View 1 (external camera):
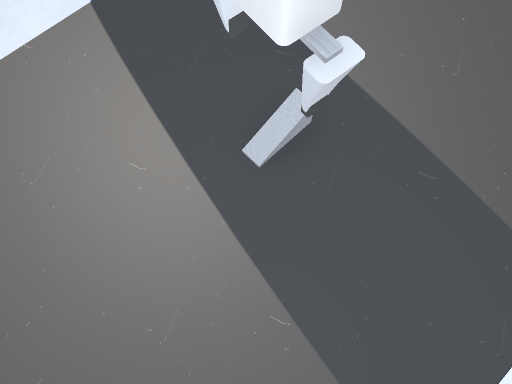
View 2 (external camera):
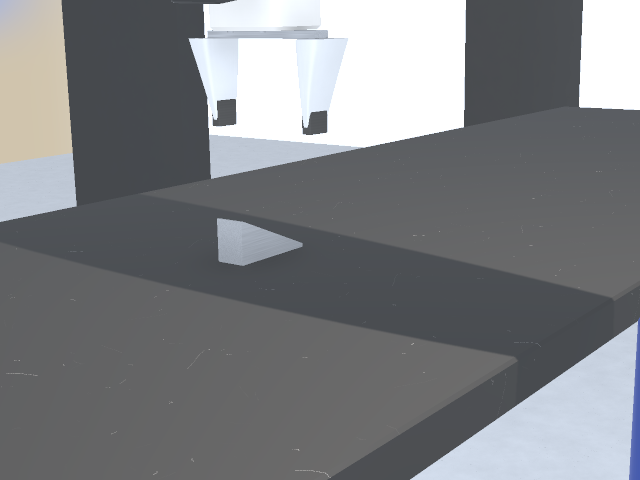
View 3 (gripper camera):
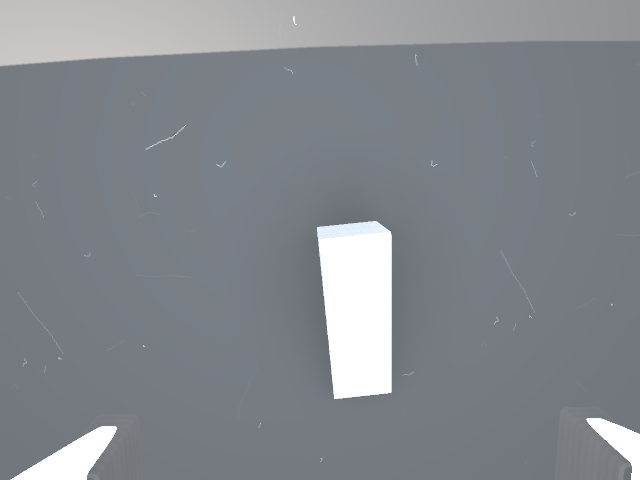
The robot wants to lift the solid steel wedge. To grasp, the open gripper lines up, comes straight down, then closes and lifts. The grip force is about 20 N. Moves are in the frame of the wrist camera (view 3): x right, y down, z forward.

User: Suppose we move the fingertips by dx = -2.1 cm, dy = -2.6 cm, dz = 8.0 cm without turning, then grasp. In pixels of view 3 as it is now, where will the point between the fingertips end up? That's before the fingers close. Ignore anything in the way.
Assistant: (282, 289)

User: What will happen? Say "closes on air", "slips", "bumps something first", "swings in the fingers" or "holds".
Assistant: holds

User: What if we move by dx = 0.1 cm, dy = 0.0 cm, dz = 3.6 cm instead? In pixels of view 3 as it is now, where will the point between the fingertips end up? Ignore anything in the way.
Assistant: (346, 396)

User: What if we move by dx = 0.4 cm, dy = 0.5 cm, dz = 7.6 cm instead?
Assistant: (349, 373)

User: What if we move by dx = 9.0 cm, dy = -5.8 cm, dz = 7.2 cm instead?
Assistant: (583, 204)

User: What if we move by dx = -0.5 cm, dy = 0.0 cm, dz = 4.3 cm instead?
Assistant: (325, 388)

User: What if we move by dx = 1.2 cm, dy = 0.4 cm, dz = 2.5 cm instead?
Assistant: (389, 426)

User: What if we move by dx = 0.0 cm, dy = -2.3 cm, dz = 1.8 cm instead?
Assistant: (347, 329)

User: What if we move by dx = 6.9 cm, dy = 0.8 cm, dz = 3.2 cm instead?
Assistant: (590, 430)
